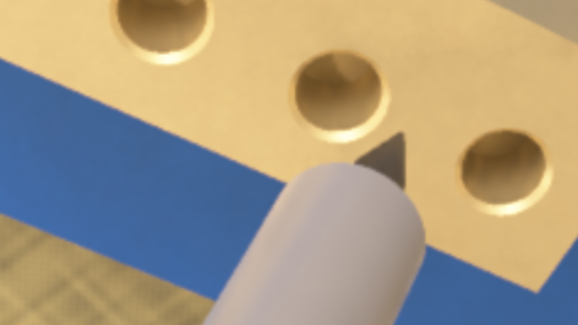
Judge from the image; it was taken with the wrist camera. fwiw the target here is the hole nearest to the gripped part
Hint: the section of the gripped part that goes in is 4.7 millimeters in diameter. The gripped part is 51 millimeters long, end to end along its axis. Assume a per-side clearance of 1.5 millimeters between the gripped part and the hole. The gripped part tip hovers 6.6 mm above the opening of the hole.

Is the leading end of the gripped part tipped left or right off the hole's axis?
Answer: right

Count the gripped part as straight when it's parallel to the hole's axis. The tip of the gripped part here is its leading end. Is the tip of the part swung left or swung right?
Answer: It's swung right.

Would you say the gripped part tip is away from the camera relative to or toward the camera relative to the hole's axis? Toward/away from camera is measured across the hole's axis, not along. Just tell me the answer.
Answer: away

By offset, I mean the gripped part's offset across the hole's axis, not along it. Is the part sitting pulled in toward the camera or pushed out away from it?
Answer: Pushed out away from the camera, 0.6 mm.

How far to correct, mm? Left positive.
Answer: 5.0 mm

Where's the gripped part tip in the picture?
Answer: (401, 135)

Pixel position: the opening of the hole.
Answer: (338, 96)

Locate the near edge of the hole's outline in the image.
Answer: (334, 55)

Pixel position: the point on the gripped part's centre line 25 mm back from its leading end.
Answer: (312, 303)

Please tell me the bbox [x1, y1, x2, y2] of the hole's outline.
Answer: [294, 55, 382, 135]

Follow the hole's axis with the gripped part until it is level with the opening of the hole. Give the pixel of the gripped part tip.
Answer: (396, 96)

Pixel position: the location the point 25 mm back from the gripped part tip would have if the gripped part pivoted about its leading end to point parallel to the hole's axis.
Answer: (419, 309)
